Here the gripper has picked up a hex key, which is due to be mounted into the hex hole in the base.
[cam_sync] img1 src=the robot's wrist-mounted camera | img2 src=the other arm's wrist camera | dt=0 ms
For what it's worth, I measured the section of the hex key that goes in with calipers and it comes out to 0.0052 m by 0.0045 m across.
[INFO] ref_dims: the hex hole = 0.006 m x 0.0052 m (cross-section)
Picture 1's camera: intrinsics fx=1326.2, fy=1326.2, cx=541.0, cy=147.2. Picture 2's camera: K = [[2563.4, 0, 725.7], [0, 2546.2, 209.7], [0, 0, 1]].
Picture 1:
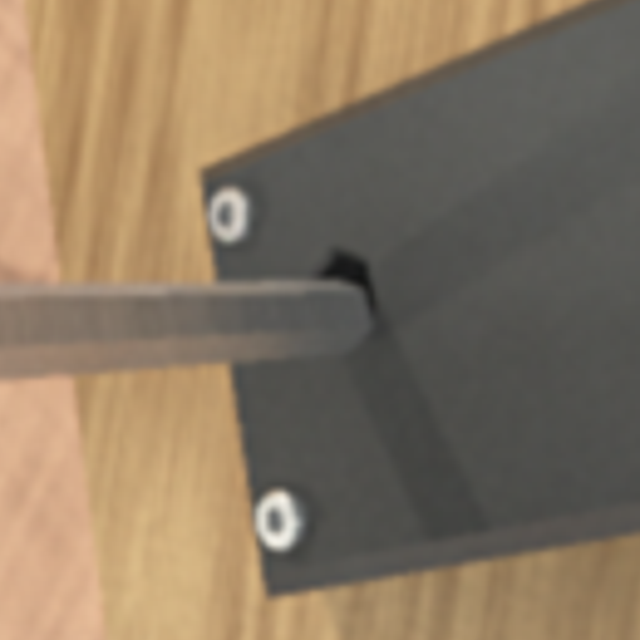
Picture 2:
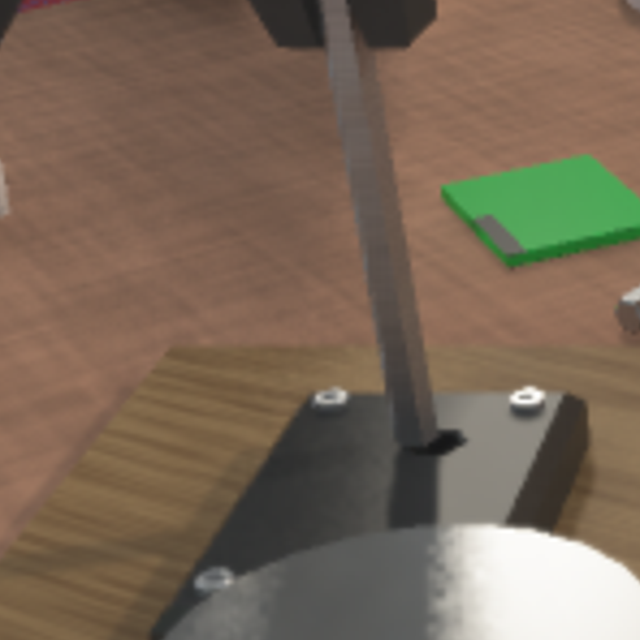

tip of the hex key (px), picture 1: (346,316)
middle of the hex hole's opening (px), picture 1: (340,292)
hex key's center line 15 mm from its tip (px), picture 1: (194,323)
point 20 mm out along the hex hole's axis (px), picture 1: (111,297)
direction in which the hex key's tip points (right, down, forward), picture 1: [0.50, 0.08, 0.86]
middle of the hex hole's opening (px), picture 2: (437,441)
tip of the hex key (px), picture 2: (417,439)
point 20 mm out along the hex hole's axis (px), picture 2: (416,277)
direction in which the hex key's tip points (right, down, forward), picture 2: [0.10, 0.89, 0.44]
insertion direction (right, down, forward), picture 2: [0.07, 0.92, 0.37]
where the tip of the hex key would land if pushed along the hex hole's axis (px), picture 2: (417,445)
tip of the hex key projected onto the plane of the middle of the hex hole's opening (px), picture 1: (354,316)

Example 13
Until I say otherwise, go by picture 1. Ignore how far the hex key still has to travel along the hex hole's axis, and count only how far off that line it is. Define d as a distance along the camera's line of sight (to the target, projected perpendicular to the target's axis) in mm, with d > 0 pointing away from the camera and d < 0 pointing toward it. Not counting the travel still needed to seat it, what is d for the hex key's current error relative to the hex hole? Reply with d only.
-1.3

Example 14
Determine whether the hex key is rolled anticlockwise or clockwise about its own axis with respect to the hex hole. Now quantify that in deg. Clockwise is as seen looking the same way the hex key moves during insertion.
1° anticlockwise

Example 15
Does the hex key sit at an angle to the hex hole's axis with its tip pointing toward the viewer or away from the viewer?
away
